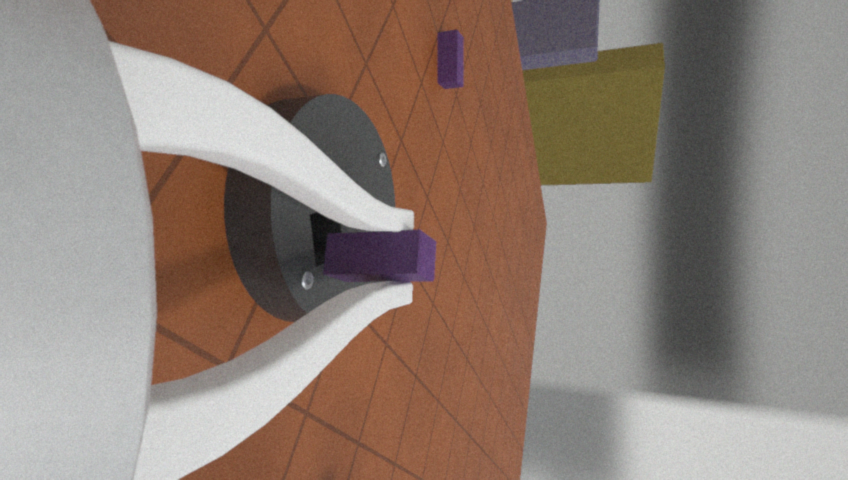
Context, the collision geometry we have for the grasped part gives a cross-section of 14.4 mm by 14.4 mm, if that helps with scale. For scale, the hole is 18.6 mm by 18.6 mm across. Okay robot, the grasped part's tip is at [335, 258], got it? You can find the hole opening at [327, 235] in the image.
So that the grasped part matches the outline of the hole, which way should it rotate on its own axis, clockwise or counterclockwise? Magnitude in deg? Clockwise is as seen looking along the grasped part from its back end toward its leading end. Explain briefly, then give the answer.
Across its leading end, its midline runs from [333, 276] to [336, 240]
Matched to the hole, that would run from [337, 275] to [332, 240]
So it's rolled about 27° clockwise
So: counterclockwise, 27°
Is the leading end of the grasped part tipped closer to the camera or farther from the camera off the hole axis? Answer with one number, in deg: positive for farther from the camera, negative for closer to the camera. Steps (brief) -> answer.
Leading end at [335, 258]
30 mm back along its center line: [412, 256]
If it were straight, that would be at [412, 260]
The difference has a component of 0.1 px farther from the camera
At about 1.19 px/mm, that's 0.1 / 1.19 = 0.1 mm
Its back end leans asin(0.1 / 30) = 0° that way
So: 0
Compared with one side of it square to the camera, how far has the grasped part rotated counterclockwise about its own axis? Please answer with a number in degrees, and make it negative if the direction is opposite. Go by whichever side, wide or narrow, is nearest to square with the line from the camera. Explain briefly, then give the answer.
Across its leading end, its midline runs from [333, 276] to [336, 240]
Square to the camera, that would run from [335, 276] to [334, 240]
So it's rolled about 13° clockwise
So: -13
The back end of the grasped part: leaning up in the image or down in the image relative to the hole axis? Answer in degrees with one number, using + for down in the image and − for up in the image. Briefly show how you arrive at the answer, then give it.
Leading end at [335, 258]
30 mm back along its center line: [412, 256]
If it were straight, that would be at [412, 260]
The difference has a component of 4.4 px up in the image
At about 3.0 px/mm, that's 4.4 / 3.0 = 1.5 mm
Its back end leans asin(1.5 / 30) = 3° that way, so its leading end points down in the image
So: -3
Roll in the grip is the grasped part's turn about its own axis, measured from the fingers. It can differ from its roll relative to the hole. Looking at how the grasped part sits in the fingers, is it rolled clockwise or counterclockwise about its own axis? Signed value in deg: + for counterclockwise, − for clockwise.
-14
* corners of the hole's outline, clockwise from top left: [309, 214], [338, 205], [343, 253], [316, 267]
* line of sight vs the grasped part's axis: 57°
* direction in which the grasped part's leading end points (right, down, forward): [-0.93, 0.04, 0.37]
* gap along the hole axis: 3.7 mm
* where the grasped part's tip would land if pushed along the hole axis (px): [326, 258]
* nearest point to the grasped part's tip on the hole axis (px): [336, 235]
